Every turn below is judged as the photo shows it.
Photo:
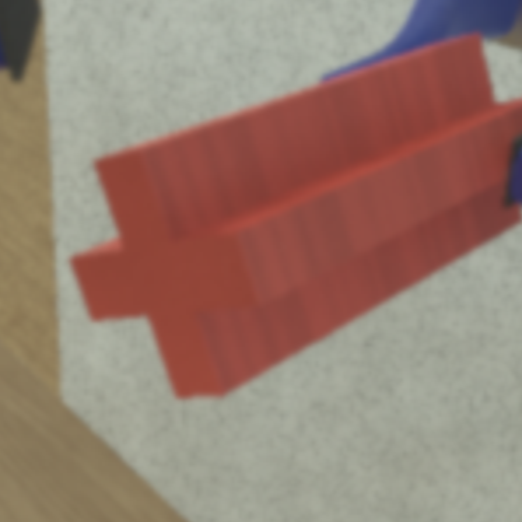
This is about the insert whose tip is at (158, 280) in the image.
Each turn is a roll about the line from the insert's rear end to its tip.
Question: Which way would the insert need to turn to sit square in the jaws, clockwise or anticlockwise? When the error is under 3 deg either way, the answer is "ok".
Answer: clockwise
